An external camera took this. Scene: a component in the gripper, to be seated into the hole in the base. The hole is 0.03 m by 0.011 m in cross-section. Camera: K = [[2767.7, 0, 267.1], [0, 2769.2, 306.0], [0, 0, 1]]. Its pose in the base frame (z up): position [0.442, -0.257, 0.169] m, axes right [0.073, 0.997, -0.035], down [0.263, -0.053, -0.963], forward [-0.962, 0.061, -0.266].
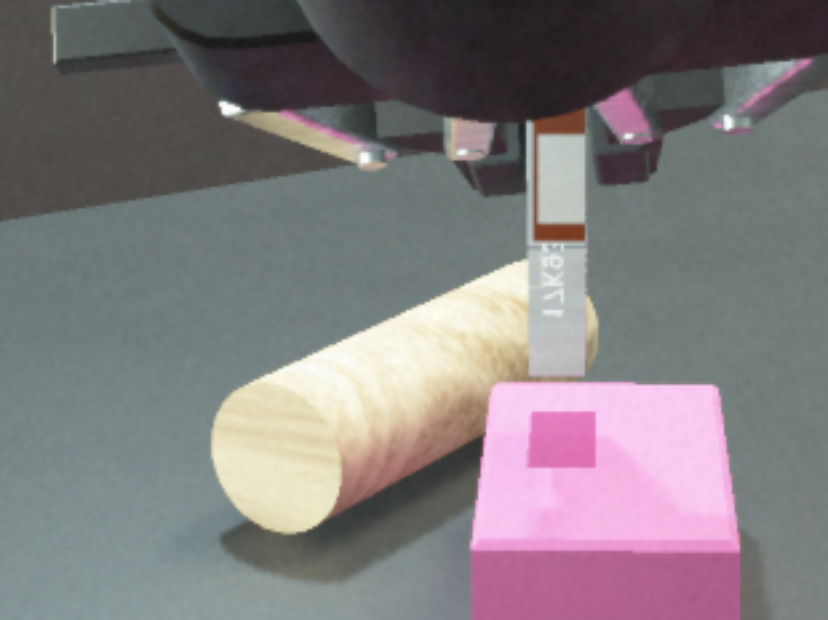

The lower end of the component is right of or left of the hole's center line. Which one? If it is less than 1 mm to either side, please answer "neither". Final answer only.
neither
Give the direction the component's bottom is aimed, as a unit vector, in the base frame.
[0.00, 0.00, -1.00]
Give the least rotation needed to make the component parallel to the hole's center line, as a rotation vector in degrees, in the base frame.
[0, 0, 0]
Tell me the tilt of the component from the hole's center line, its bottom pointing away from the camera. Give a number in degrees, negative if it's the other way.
0.2
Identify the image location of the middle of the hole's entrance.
(562, 438)
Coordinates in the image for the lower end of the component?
(558, 352)
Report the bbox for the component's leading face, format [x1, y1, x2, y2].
[531, 329, 583, 377]
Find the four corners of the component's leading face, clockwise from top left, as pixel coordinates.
(535, 329), (583, 329), (582, 377), (531, 377)
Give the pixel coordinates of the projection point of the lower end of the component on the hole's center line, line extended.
(561, 353)
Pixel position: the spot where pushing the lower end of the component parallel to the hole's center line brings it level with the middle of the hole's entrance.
(558, 438)
